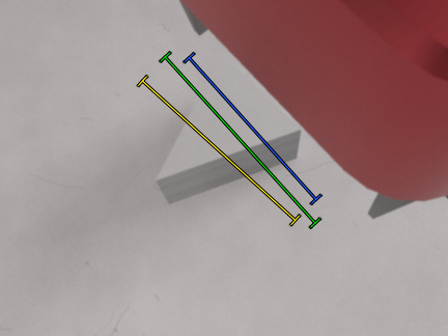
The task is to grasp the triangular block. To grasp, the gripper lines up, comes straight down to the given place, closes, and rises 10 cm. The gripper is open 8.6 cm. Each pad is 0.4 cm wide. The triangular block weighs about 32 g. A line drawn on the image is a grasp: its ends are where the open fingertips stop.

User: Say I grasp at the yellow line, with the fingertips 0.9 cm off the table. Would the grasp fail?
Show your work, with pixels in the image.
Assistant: Open fingertips: (142, 81) and (295, 220)
Way in: clear.
The fingers overlap it by 2.3 cm from their tips.
Width at the pads: 2.6 cm
Once gripped, the pads press on it about 25° from head-on.
Weight: about 32 g
Center of mass: (229, 135), 0.6 cm horizontally from the middle of where it's gripped
The pads can hold that.
Answer: No.
